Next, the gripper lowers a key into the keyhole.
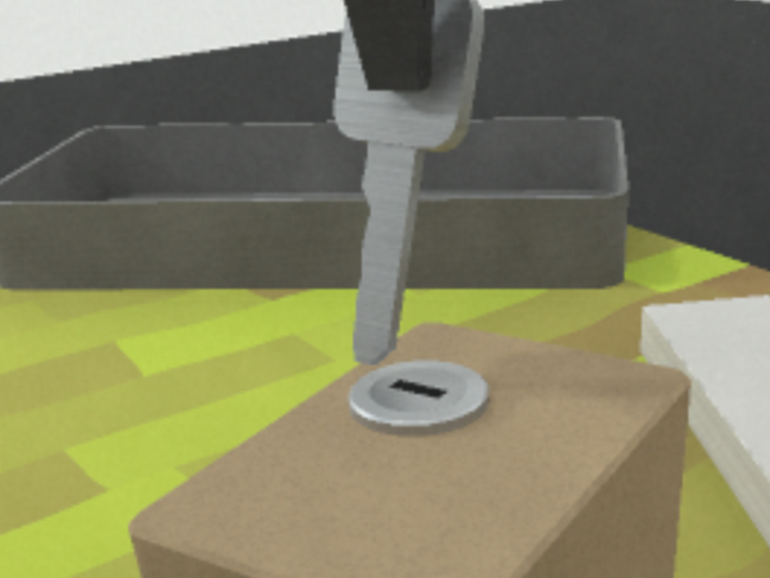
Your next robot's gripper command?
Swing the key's top 13° left and 17° to the near side, pivoting on its tip. Shift the key 7.2 mm right and 5.4 mm to the near side. Then guide it straight in.

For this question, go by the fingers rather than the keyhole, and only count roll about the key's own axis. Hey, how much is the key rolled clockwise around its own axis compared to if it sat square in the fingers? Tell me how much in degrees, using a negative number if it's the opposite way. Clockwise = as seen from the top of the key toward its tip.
7
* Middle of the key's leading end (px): [366, 363]
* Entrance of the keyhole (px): [418, 389]
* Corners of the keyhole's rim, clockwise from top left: [388, 387], [398, 379], [448, 391], [438, 399]
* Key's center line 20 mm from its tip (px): [385, 222]
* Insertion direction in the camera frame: [0.04, 0.83, 0.56]
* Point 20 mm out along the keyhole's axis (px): [408, 253]
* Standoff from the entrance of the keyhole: 2.3 mm
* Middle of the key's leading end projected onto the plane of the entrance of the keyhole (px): [367, 377]
